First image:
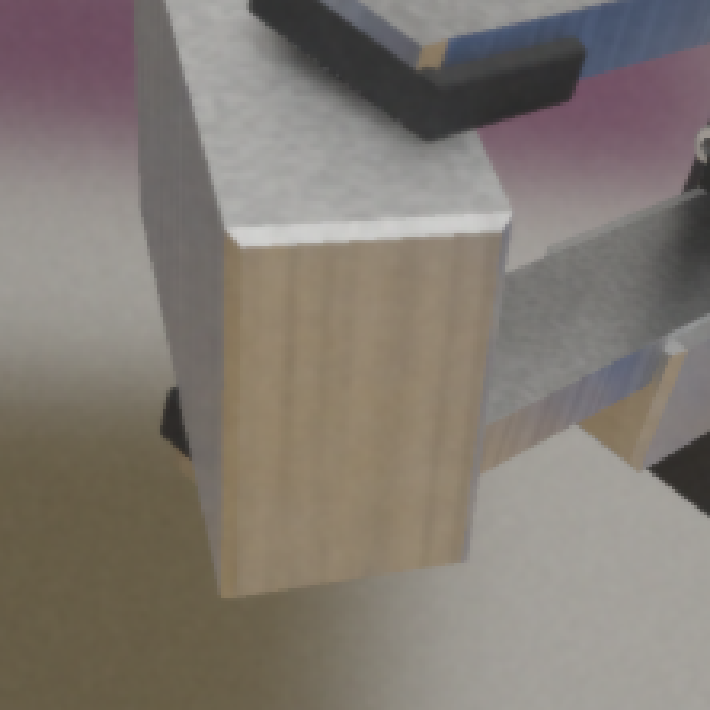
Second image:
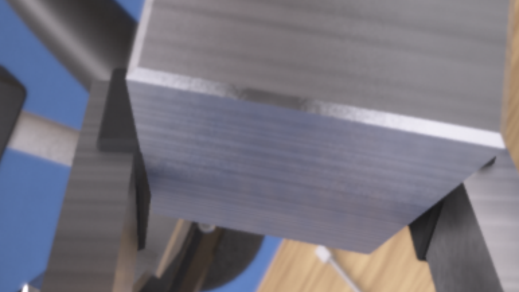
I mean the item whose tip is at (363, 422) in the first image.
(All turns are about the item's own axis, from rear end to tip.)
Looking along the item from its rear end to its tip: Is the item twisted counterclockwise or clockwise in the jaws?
clockwise
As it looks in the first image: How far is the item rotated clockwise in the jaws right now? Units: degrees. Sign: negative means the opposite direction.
-9
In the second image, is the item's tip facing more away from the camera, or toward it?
away
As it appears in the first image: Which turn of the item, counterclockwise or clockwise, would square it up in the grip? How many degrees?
clockwise, 9°
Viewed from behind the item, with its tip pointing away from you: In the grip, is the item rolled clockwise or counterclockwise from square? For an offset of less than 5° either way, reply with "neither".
clockwise
